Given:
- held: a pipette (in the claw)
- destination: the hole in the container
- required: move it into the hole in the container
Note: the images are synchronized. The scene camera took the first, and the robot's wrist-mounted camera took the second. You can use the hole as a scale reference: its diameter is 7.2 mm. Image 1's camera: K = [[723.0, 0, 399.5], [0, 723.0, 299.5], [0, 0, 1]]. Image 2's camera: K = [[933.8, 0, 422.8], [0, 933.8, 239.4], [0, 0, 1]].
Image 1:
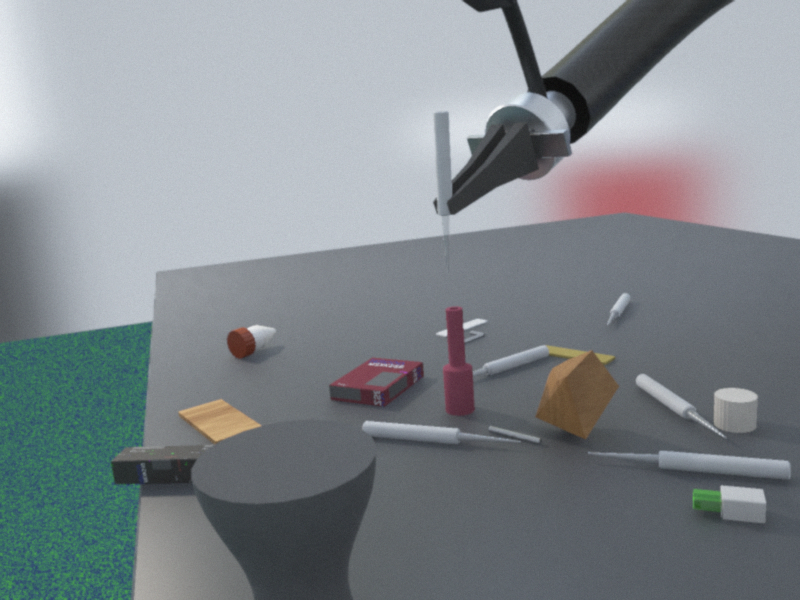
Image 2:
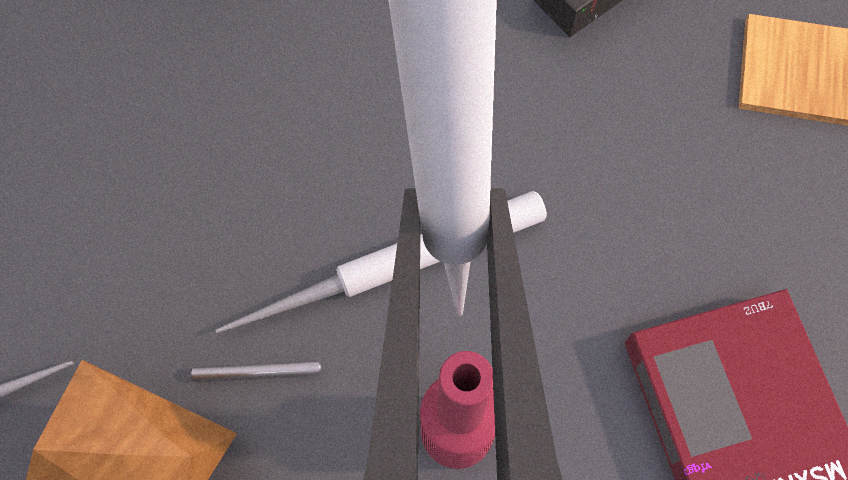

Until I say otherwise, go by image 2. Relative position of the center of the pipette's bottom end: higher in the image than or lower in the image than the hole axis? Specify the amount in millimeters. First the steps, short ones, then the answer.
Tip at [459, 313], hole at [466, 377]
Gap along the axis ≈ 31.4 mm
Pushed straight in, it lands at [456, 347]
Its miss has a component of 30.3 px toward the top of the picture
Scale that way ≈ 3.9 px/mm
Offset = 30.3 / 3.9 = 7.8 mm
=> higher, 7.8 mm
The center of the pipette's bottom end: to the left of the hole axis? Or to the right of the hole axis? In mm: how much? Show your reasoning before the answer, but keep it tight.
Tip at [459, 313], hole at [466, 377]
Gap along the axis ≈ 31.4 mm
Pushed straight in, it lands at [456, 347]
Its miss has a component of 9.8 px to the left
Scale that way ≈ 3.97 px/mm
Offset = 9.8 / 3.97 = 2.5 mm
=> left, 2.5 mm
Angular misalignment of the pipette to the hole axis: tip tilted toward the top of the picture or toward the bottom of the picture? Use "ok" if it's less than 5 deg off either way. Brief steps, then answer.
Tip at [459, 313]
50 mm back along its center line: [455, 227]
If it were straight, that would be at [468, 233]
The difference has a component of 5.9 px toward the top of the picture
At about 5.42 px/mm, that's 5.9 / 5.42 = 1.1 mm
Its top leans asin(1.1 / 50) = 1° that way, so its tip points toward the bottom of the picture
=> ok
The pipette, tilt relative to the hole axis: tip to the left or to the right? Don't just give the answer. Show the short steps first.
Tip at [459, 313]
50 mm back along its center line: [455, 227]
If it were straight, that would be at [468, 233]
The difference has a component of 13.1 px to the left
At about 5.81 px/mm, that's 13.1 / 5.81 = 2.3 mm
Its top leans asin(2.3 / 50) = 3° that way, so its tip points to the right
=> right
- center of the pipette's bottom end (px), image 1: [447, 272]
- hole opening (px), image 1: [454, 308]
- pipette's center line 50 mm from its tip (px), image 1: [445, 210]
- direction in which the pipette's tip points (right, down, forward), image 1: [0.06, 0.96, 0.28]
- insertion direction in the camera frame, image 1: [0.08, 0.97, 0.24]
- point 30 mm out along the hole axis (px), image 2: [471, 348]
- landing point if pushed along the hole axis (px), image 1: [450, 311]
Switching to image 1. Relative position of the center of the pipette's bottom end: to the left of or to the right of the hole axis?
left
